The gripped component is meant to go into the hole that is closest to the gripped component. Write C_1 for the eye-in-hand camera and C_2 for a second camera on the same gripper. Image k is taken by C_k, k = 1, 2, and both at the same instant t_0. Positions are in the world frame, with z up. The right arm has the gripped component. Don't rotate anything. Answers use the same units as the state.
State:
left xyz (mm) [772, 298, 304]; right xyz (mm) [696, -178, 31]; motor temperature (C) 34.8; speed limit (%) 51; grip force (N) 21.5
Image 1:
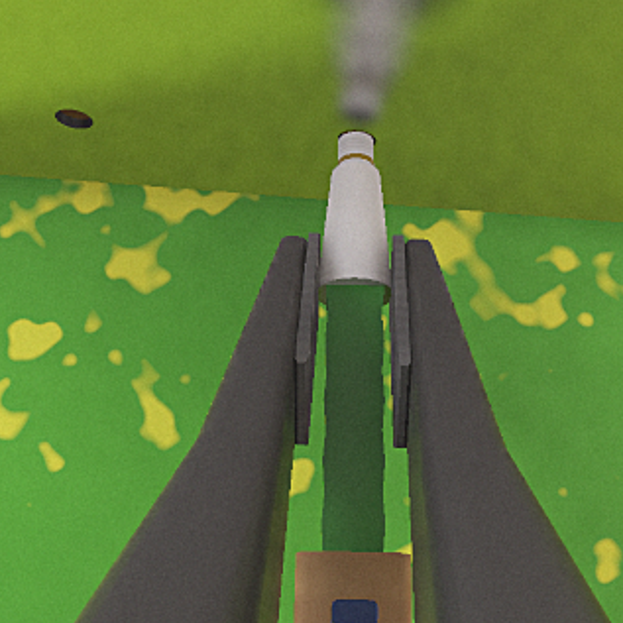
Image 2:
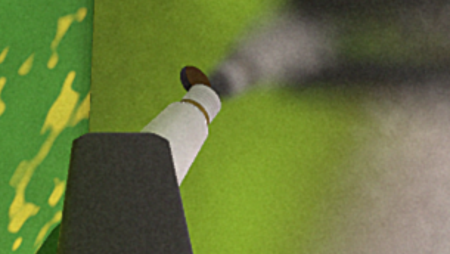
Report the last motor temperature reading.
34.8 C
